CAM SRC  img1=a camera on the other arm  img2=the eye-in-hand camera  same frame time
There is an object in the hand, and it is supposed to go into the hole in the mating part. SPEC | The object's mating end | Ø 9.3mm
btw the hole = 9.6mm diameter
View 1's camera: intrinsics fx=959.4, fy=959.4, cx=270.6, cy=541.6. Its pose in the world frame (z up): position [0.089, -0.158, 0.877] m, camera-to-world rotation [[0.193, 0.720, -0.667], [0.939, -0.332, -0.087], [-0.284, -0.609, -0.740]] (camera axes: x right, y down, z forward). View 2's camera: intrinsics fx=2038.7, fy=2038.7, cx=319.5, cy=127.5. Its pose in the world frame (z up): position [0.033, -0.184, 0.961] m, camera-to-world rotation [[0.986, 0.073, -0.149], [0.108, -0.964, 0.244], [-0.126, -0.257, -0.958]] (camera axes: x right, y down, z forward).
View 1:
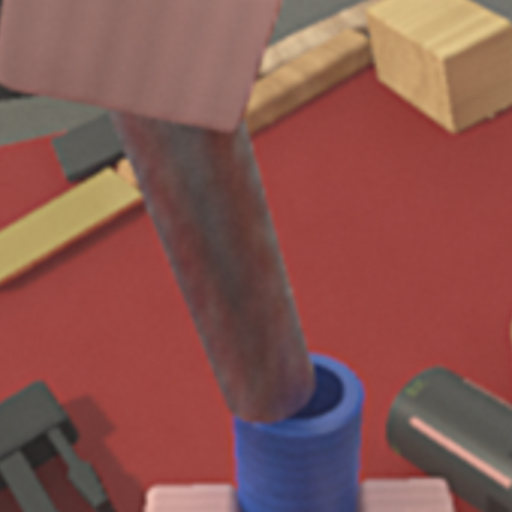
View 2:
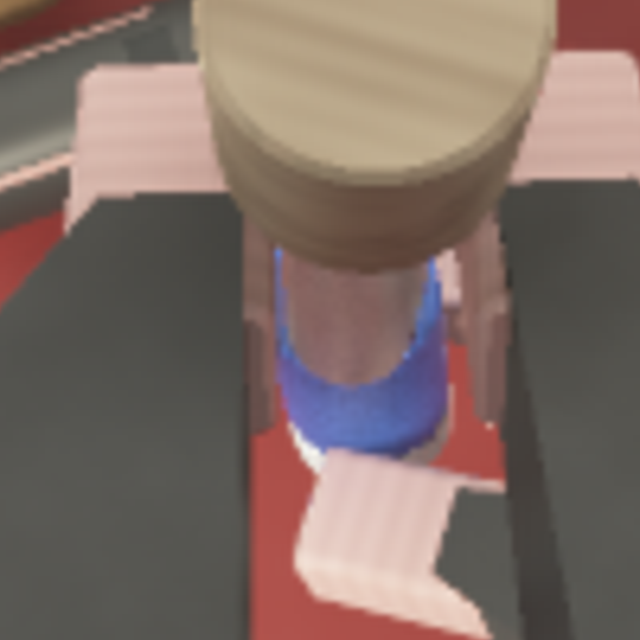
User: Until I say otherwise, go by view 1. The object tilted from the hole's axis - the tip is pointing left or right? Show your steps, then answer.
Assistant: Tip at (269, 386)
20 mm back along its center line: (215, 226)
If it were straight, that would be at (264, 197)
The difference has a component of 48.9 px left
At about 12.02 px/mm, that's 48.9 / 12.02 = 4.1 mm
Its back end leans asin(4.1 / 20) = 12° that way, so its tip points right
=> Right
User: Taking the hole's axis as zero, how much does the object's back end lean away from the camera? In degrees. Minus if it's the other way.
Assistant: -10
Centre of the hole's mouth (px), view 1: (297, 389)
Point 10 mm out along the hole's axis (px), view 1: (298, 305)
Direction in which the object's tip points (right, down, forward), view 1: [0.22, 0.53, 0.82]
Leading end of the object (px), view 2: (350, 321)
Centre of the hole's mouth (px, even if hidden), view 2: (349, 291)
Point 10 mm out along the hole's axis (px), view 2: (337, 228)
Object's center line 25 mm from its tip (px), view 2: (356, 242)
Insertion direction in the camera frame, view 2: [0.09, 0.51, 0.86]
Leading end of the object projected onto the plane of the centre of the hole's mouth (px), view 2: (352, 329)
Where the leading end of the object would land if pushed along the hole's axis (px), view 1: (269, 397)
